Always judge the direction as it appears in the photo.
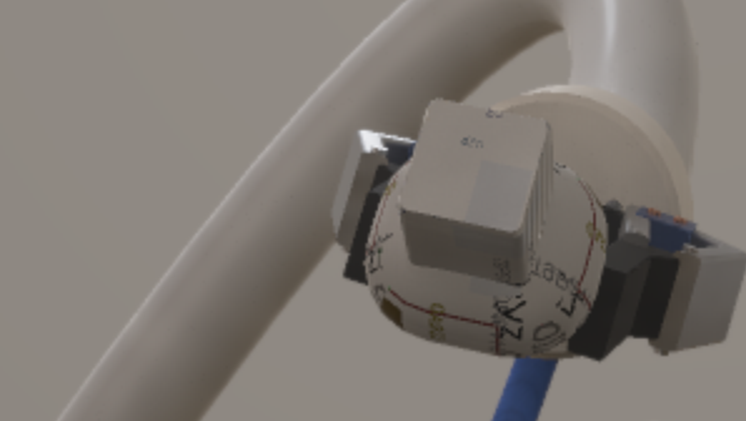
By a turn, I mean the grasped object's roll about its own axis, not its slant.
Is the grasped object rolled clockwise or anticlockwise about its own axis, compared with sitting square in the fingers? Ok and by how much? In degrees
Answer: 5 degrees anticlockwise
